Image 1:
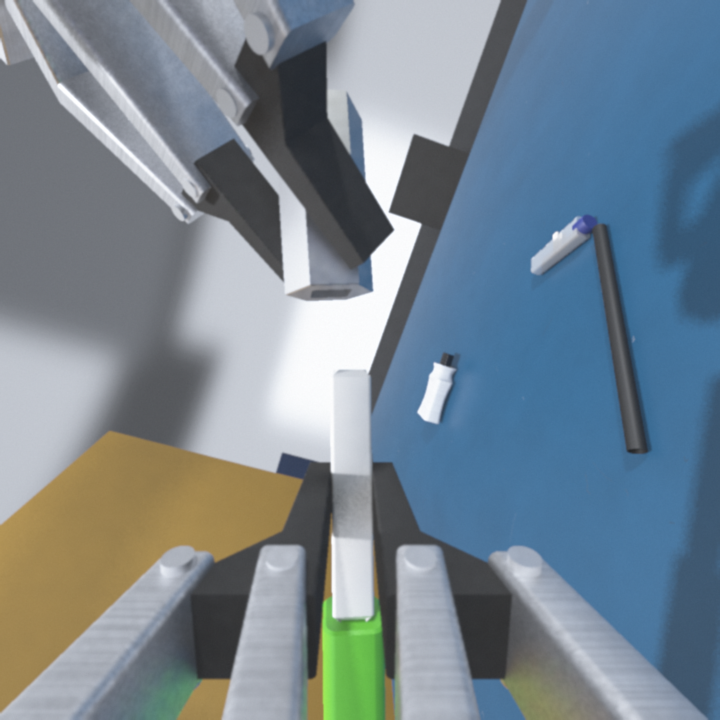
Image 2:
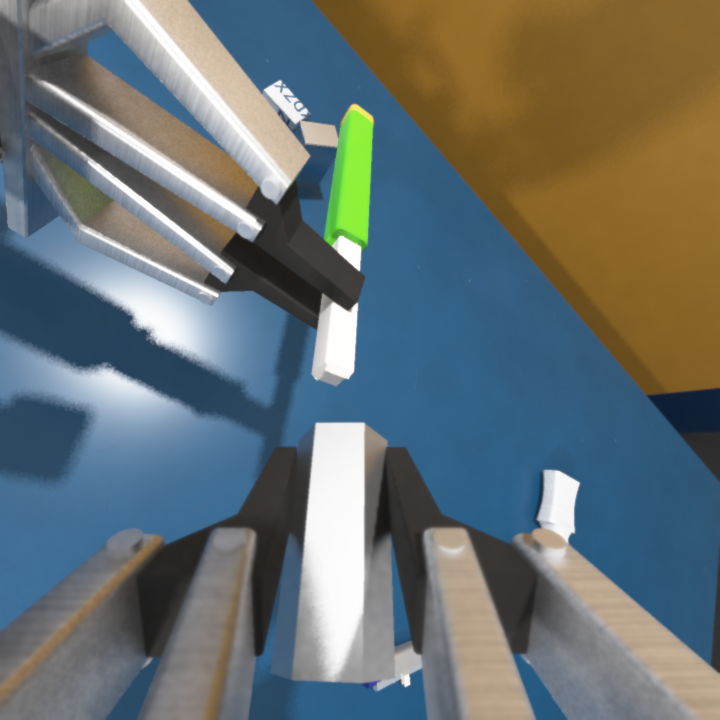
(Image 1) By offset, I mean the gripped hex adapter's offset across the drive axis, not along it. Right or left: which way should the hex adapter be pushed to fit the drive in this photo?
It should be pushed to the right.

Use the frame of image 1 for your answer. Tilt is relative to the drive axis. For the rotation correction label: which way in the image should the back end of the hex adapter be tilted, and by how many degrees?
Right, 3°

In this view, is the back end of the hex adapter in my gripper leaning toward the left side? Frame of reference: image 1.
Yes

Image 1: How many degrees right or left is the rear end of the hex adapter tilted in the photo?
3° left.

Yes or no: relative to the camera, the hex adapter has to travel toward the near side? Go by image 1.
Yes
